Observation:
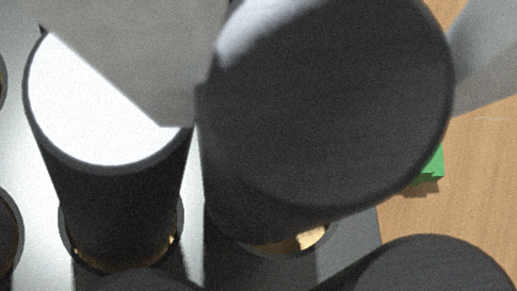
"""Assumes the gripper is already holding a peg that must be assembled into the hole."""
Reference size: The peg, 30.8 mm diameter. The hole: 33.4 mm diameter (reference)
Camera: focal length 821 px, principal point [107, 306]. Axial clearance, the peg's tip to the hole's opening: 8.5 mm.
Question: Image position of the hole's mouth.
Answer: [280, 196]

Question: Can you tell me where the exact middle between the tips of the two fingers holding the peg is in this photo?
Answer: [296, 111]

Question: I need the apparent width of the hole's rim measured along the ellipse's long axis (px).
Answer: 115

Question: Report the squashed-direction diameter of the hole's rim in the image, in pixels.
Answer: 111

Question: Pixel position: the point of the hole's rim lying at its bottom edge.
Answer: [281, 253]

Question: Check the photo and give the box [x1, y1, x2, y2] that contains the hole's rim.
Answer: [223, 140, 338, 253]

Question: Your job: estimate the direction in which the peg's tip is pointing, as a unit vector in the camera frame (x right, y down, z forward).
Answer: [0.13, -0.05, 0.99]

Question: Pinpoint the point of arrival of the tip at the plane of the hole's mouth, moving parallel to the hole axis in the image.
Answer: [254, 198]

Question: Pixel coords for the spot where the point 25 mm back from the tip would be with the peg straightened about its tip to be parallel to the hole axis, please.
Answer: [274, 165]

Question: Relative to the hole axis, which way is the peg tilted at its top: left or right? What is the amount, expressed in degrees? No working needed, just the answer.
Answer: 5° left

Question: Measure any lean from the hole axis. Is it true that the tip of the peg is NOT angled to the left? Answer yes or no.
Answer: yes

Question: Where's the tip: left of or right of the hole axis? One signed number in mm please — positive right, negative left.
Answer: -7.5

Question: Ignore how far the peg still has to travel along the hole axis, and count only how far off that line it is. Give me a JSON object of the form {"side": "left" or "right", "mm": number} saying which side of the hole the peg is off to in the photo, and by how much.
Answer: {"side": "left", "mm": 7.5}

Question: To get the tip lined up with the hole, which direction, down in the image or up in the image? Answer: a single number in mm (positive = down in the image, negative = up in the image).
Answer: -0.4

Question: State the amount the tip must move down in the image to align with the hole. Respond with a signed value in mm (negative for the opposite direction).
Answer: -0.4

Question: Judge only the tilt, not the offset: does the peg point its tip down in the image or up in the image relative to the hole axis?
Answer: up

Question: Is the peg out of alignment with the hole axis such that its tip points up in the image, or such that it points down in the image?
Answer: up
